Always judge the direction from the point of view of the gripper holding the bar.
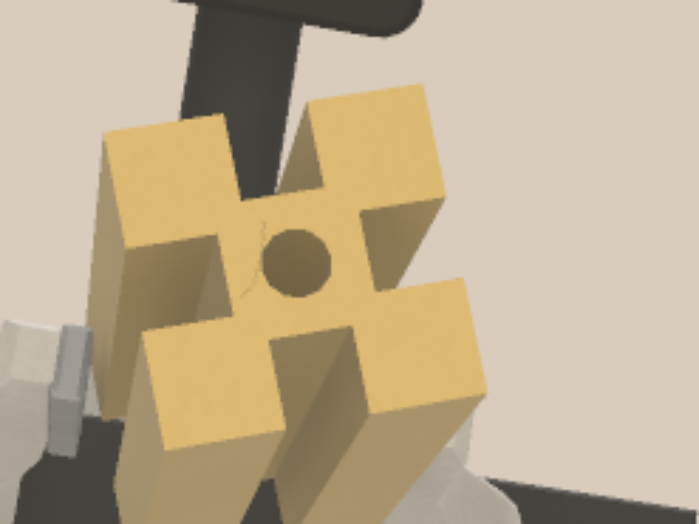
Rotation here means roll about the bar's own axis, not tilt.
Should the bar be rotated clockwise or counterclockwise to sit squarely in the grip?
counterclockwise
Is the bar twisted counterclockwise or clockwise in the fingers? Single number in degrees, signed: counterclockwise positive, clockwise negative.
-19
